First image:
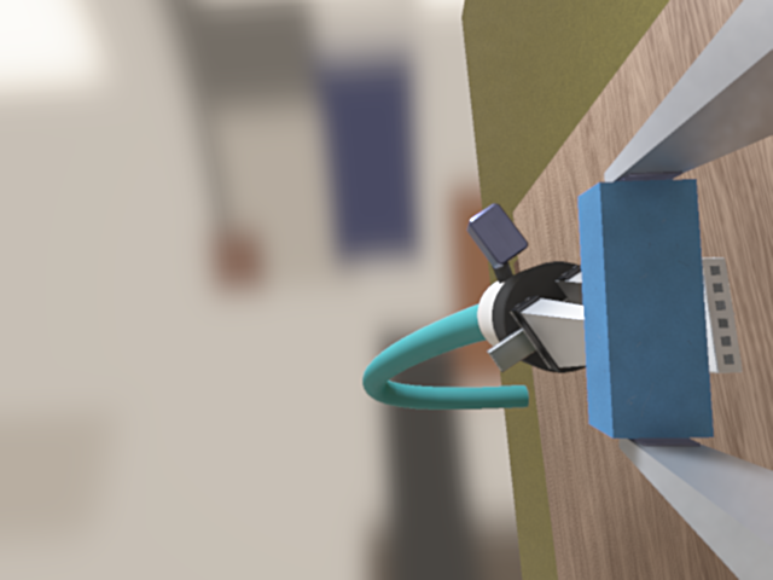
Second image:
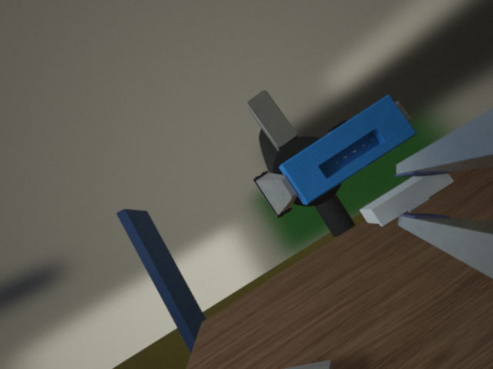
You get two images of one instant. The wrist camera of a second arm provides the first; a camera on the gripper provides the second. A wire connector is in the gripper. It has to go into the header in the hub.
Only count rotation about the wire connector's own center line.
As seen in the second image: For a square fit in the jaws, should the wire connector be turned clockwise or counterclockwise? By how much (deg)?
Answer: 31° clockwise

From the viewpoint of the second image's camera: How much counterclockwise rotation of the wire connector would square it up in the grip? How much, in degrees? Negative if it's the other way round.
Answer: -31
